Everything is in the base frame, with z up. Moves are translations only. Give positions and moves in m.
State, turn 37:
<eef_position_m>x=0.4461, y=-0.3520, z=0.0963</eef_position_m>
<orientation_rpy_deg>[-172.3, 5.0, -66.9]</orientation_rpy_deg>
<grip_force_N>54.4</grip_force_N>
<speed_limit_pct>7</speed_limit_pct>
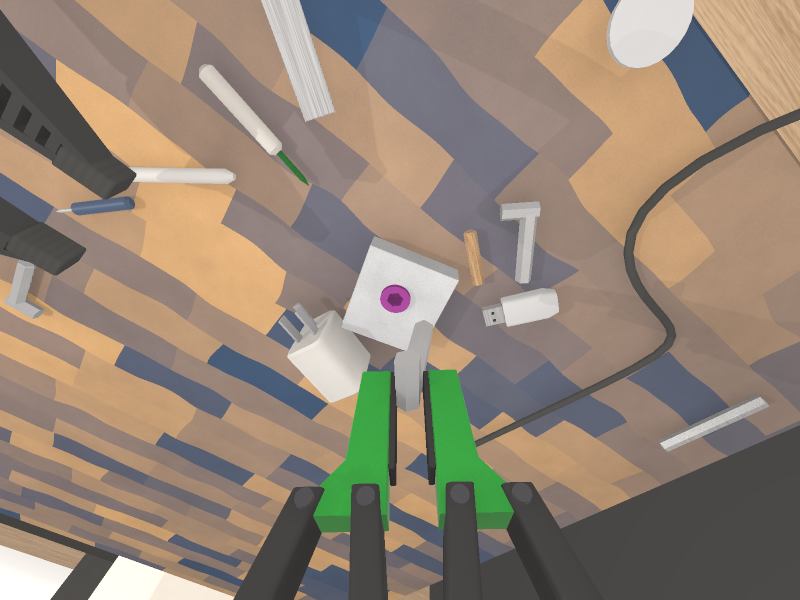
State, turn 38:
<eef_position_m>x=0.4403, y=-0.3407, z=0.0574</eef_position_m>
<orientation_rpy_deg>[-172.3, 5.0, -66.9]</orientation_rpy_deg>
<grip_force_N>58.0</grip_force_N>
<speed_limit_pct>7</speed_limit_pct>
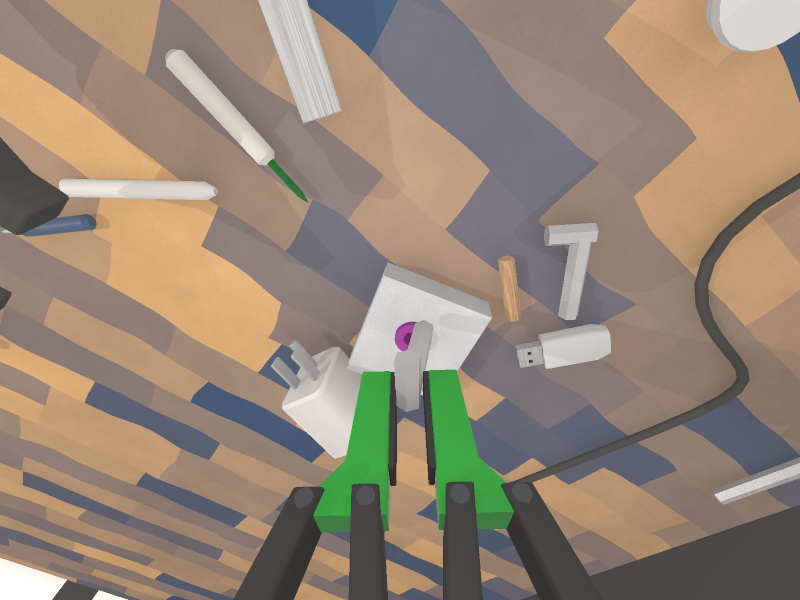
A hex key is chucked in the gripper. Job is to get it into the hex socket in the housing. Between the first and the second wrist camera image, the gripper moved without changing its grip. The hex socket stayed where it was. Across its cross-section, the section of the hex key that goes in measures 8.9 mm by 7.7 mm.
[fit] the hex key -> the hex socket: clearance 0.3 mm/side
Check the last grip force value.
58.0 N
